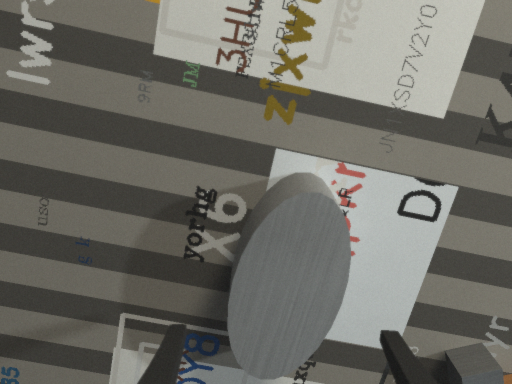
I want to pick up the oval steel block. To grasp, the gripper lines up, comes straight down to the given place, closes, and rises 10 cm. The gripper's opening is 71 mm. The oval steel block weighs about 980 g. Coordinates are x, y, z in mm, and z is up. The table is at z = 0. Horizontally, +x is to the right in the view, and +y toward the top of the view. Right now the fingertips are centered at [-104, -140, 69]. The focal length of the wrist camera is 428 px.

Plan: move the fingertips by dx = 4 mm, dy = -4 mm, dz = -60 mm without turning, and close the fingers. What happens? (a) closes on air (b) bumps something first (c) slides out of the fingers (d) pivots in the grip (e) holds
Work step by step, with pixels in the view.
Open fingertips: [212, 262] and [353, 266]
Their height above the table: 9 mm
Way in: clear.
The fingers overlap it by 22 mm from their tips.
Width at the pads: 52 mm
Once gripped, the pads press on it about 10° from head-on.
Weight: about 980 g
Center of mass: [285, 275], 3 mm horizontally from the middle of where it's gripped
The pads can hold that.
Answer: e
